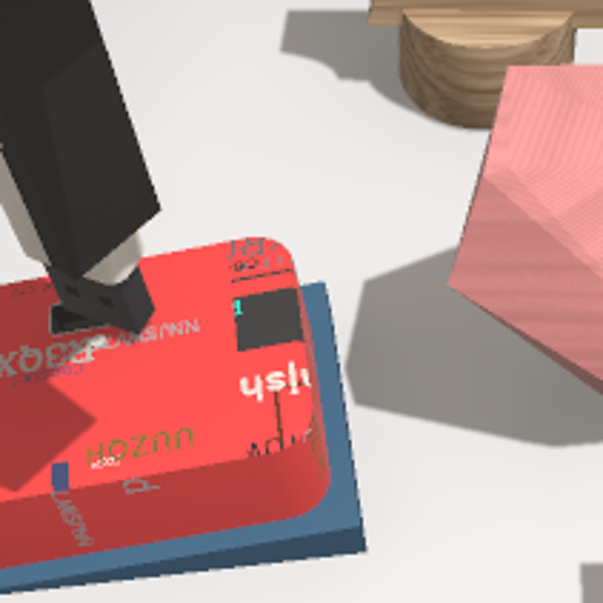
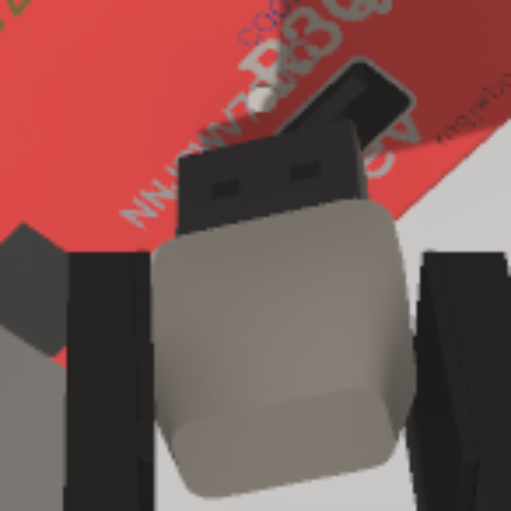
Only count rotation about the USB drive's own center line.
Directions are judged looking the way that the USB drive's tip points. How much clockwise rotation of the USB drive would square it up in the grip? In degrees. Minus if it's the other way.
16

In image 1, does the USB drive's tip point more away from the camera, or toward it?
Away

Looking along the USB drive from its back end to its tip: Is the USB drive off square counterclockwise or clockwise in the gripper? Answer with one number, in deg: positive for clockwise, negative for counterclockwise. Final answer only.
-16

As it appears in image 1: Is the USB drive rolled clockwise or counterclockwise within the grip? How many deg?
16 degrees counterclockwise

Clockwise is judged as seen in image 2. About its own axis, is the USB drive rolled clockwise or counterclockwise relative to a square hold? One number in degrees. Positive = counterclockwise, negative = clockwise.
16
